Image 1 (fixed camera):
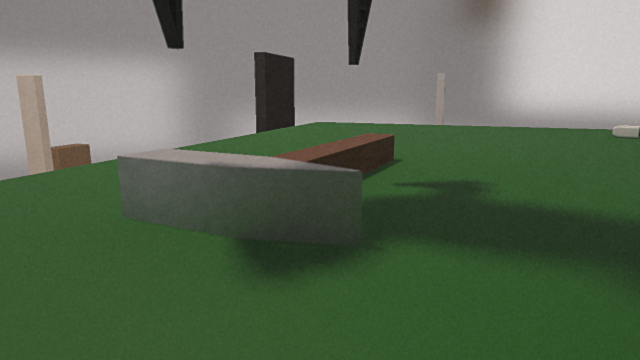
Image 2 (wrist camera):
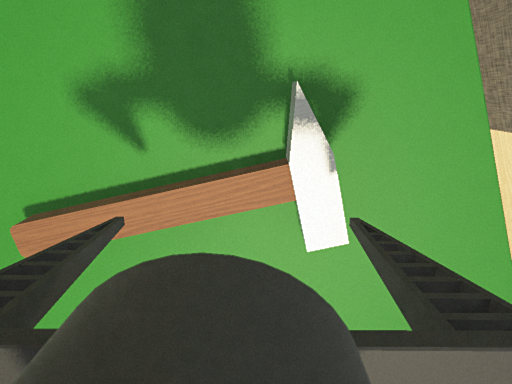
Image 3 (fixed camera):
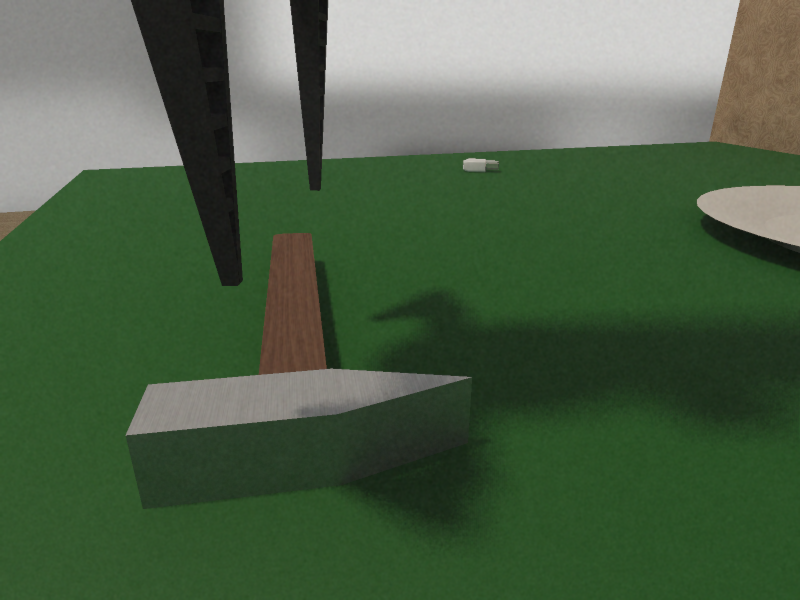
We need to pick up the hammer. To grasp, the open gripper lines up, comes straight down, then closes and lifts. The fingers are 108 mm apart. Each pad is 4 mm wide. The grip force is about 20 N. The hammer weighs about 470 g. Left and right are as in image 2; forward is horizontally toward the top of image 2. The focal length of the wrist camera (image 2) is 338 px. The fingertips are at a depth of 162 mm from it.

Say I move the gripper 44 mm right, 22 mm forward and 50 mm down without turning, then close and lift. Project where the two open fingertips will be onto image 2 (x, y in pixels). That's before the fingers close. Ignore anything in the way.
(224, 155) and (404, 156)

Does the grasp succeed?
Yes.

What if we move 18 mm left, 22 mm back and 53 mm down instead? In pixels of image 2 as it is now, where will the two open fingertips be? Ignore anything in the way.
(130, 221) and (296, 221)
